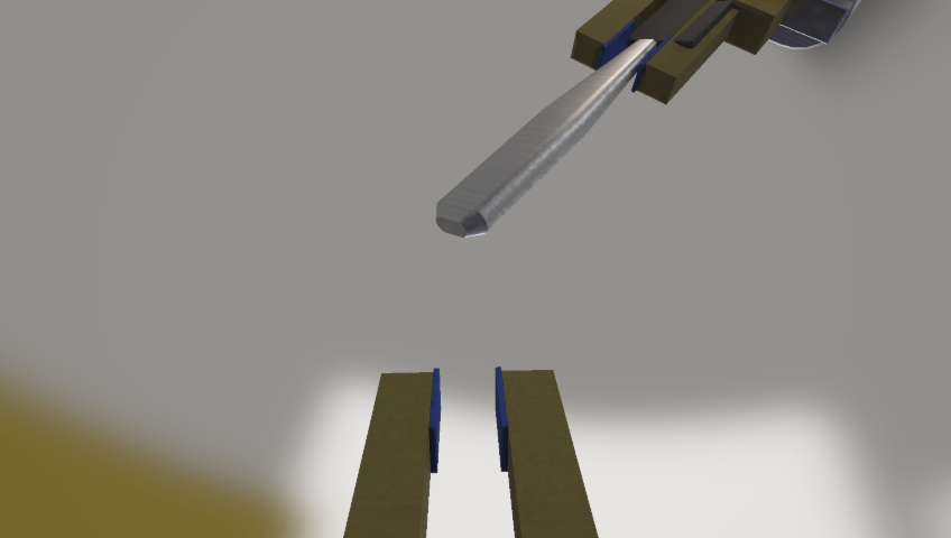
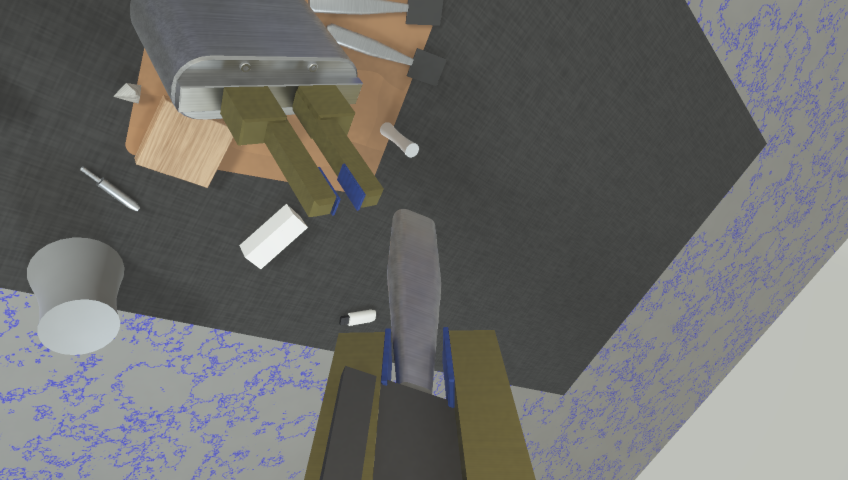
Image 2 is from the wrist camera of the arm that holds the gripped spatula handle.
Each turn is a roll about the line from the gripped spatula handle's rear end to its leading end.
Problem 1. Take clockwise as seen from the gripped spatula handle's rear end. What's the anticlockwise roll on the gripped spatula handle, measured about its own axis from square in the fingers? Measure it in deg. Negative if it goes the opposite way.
-24
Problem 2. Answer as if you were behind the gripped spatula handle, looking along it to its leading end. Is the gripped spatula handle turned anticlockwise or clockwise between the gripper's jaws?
clockwise
